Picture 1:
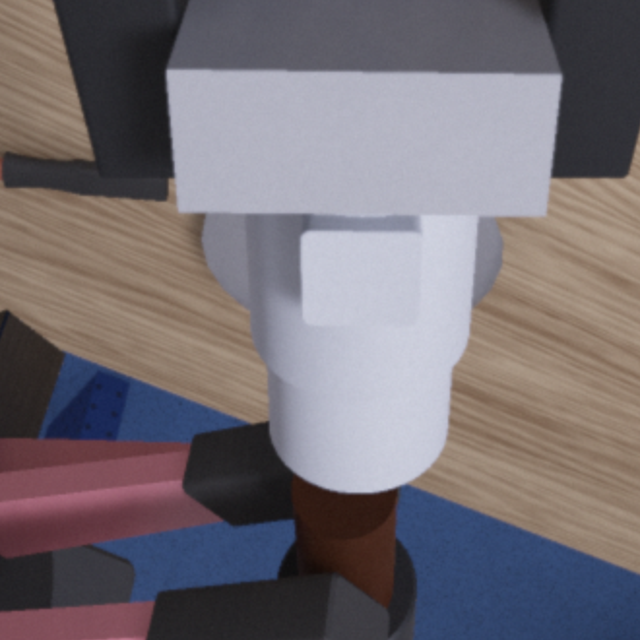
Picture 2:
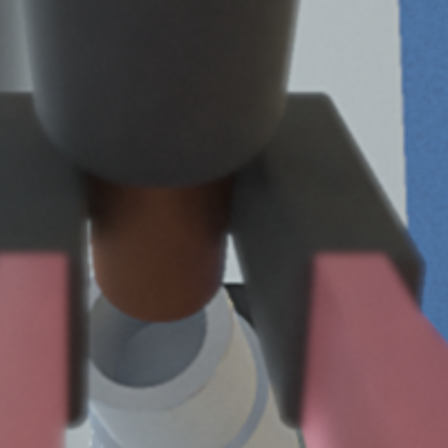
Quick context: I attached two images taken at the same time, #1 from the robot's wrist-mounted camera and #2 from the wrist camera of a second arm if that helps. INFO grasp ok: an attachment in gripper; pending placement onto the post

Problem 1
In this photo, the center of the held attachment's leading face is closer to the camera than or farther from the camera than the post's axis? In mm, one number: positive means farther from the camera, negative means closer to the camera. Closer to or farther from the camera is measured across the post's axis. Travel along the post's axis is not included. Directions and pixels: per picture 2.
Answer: +2

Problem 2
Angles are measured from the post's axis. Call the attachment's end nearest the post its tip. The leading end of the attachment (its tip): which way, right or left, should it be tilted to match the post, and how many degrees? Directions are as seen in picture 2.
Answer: Right, 14°

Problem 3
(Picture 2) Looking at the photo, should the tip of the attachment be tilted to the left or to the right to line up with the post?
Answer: To the right.

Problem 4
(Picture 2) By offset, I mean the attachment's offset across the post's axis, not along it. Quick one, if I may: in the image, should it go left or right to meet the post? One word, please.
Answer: right

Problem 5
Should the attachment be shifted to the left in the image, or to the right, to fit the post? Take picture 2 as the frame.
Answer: It should be shifted to the right.
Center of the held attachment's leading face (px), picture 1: (358, 422)
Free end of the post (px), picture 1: (344, 487)
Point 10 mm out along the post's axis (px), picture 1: (343, 446)
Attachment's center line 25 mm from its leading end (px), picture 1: (361, 241)
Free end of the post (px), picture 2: (158, 260)
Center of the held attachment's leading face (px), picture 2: (144, 327)
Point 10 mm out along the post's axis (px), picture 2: (158, 308)
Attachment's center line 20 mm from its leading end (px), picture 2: (184, 399)
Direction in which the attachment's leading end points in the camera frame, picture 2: [-0.29, -0.64, -0.71]
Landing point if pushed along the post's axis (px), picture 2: (143, 244)
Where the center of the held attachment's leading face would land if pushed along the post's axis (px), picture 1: (358, 500)
